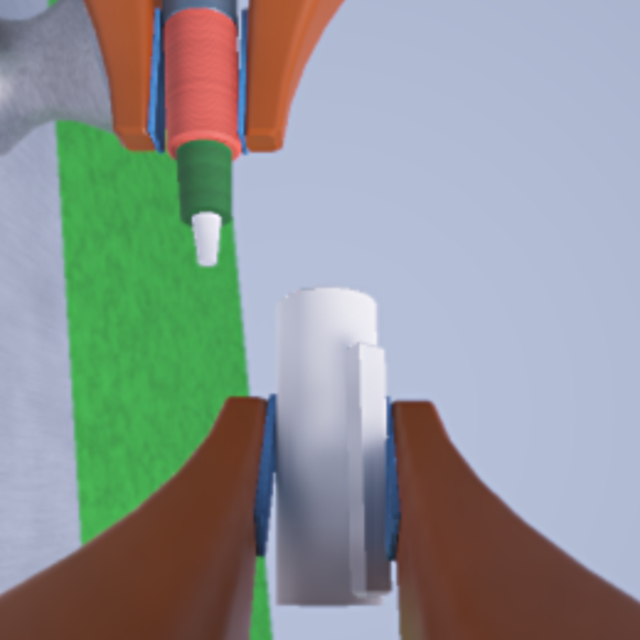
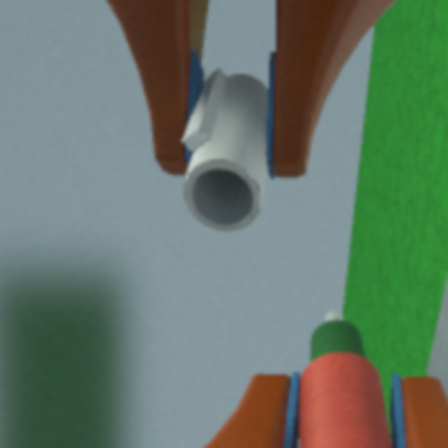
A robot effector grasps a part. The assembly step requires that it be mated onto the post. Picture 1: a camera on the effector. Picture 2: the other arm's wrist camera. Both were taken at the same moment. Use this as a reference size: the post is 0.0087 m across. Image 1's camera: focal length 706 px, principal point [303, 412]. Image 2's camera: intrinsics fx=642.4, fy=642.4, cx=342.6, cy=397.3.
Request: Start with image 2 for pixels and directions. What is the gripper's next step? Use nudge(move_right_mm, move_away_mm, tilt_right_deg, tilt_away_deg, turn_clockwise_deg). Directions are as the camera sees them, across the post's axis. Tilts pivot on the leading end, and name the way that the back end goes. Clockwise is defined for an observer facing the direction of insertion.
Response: nudge(18.6, 13.5, -1, 6, 0)

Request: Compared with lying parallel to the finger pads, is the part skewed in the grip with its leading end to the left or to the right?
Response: right
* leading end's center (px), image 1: [325, 305]
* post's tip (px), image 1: [207, 262]
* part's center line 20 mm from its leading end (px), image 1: [327, 461]
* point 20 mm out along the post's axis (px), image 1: [211, 394]
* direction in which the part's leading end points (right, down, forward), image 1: [-0.01, -0.97, 0.23]
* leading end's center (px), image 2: [222, 197]
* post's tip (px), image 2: [334, 317]
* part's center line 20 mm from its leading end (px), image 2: [235, 143]
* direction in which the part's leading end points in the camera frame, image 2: [0.02, 0.71, -0.70]
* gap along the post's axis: 12 mm
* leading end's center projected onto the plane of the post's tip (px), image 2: [215, 229]
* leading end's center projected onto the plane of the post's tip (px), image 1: [321, 216]

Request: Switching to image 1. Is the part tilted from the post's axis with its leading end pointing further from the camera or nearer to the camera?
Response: further

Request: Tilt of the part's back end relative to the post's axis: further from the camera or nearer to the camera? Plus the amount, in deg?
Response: nearer, 6°

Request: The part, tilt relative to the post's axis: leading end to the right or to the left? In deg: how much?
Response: right, 2°
